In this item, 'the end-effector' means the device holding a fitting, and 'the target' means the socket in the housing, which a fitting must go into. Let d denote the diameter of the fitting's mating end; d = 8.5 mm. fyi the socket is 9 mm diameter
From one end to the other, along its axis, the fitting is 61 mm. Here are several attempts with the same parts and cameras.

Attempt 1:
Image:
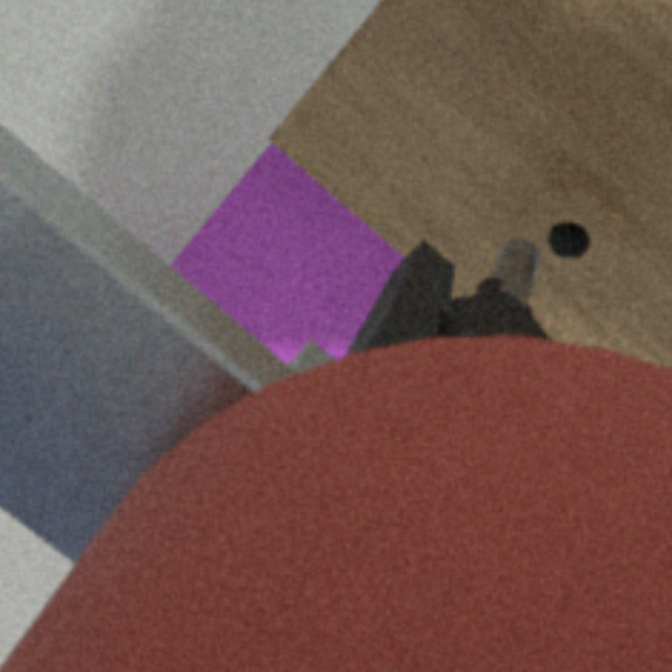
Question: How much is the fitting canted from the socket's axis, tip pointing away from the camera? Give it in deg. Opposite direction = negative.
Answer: +2

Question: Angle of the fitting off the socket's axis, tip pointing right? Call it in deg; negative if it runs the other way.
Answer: 0

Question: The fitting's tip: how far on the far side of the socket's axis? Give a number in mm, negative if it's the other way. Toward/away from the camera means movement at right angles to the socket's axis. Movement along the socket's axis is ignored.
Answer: +2.2

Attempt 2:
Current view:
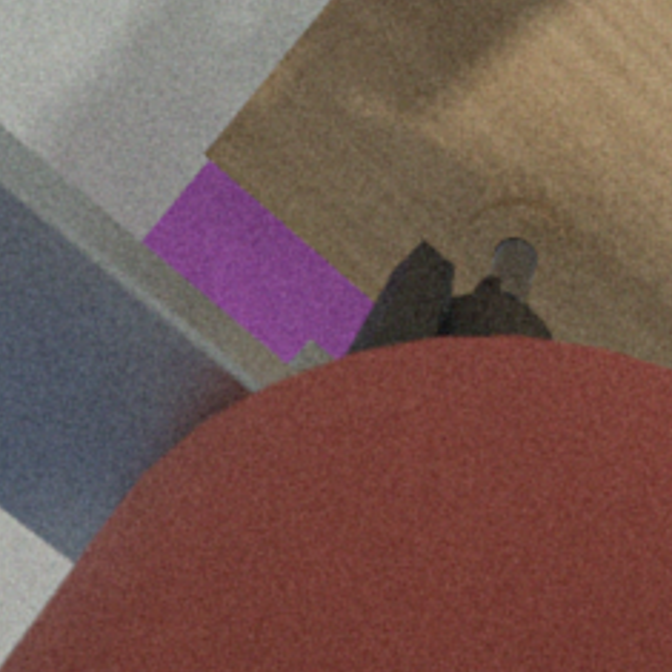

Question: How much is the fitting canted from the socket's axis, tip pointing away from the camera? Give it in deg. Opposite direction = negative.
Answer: 0

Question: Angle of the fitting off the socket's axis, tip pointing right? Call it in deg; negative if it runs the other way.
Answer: 0

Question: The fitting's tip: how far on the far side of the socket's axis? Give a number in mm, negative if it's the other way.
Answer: -0.1

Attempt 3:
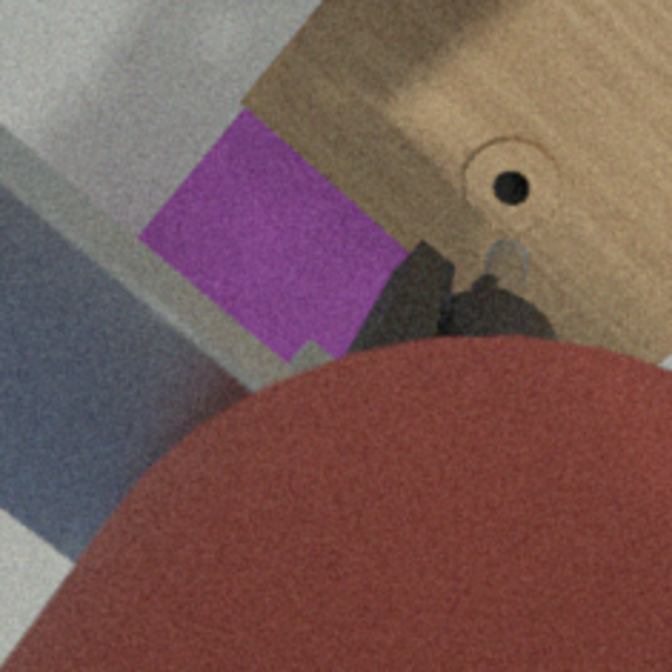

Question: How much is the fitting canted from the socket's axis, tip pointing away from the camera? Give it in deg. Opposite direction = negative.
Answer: +1

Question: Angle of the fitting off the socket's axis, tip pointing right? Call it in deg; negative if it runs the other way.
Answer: -2

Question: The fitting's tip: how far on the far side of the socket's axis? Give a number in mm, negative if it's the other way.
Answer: +1.4

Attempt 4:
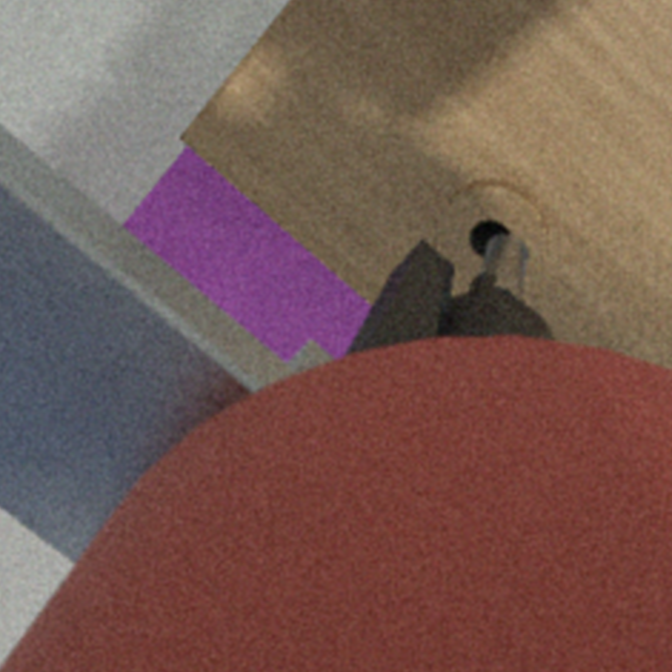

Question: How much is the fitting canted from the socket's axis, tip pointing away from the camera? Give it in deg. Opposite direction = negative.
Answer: -1

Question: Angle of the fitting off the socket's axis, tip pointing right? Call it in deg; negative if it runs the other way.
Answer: -3

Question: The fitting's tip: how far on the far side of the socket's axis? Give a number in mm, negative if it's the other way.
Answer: +1.0

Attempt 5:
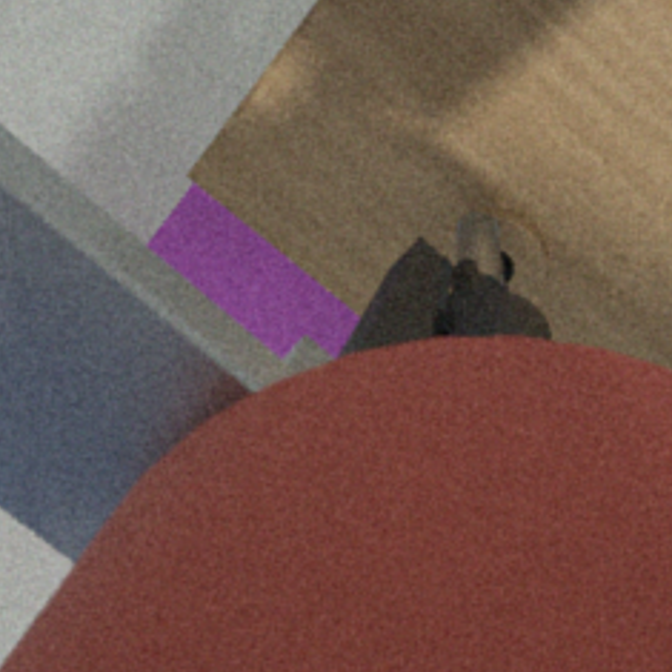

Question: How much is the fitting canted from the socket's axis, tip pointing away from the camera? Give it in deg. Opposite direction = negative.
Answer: -4

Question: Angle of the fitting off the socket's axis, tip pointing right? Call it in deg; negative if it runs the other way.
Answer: -13

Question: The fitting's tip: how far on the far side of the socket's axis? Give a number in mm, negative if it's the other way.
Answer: -7.7

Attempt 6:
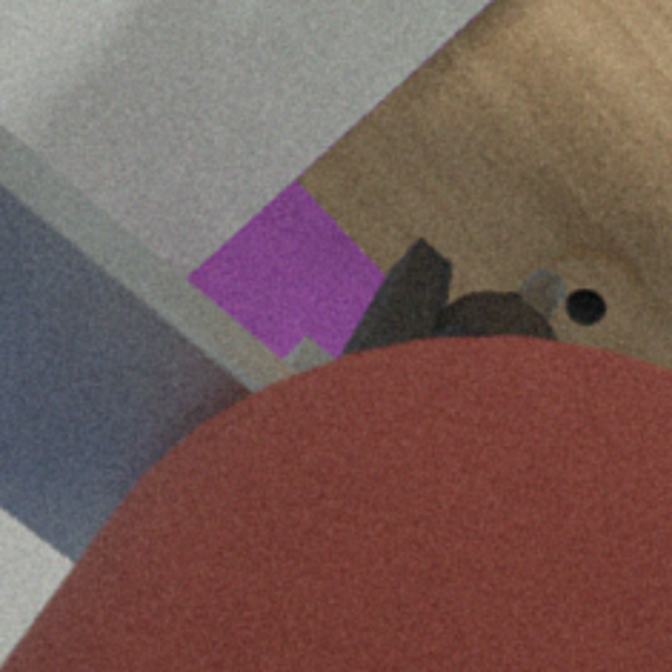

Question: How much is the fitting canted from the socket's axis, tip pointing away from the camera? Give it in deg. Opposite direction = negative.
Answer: +6

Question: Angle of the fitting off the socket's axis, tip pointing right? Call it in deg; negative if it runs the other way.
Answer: +8

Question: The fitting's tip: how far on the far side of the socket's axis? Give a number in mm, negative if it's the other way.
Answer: -6.2

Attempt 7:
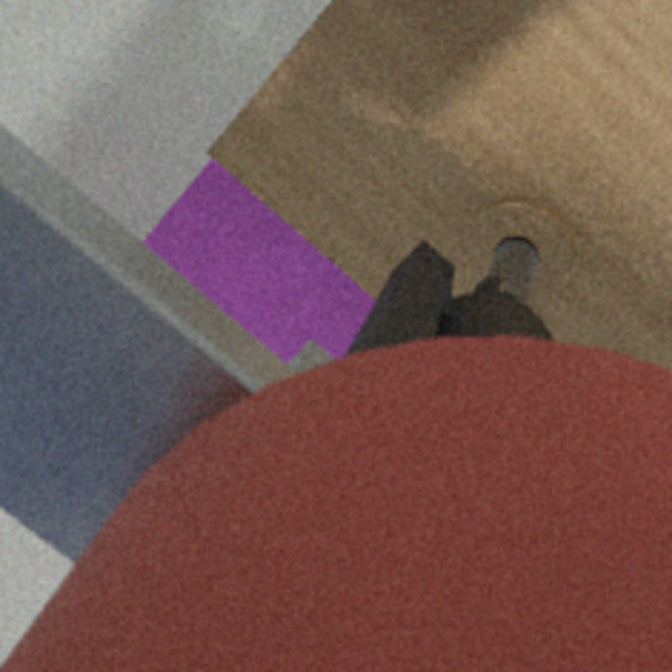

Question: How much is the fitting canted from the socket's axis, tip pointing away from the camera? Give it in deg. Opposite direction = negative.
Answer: 0

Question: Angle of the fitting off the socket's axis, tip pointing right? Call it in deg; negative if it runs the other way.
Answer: 0

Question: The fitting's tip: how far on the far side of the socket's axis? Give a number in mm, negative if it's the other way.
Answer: 0.0

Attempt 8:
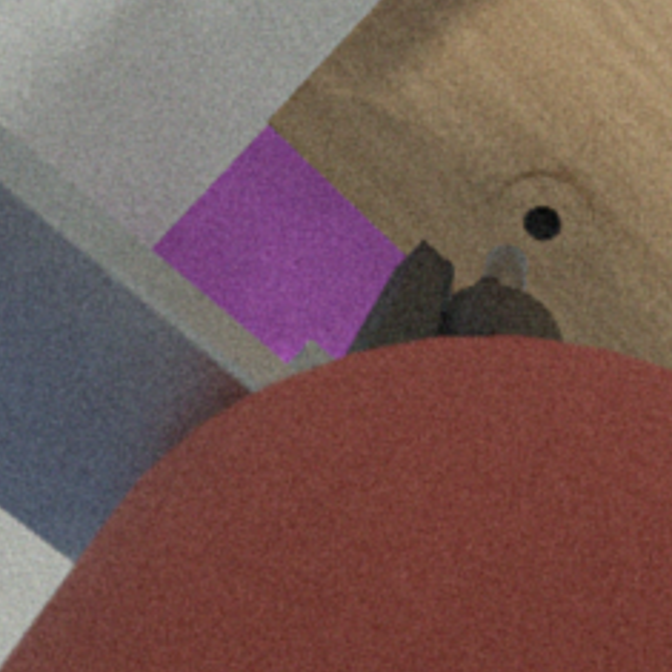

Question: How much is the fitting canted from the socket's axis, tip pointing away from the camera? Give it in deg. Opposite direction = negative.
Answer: +5

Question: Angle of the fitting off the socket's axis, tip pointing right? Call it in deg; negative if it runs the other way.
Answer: -4

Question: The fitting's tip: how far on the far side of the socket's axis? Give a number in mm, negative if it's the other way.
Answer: -0.9
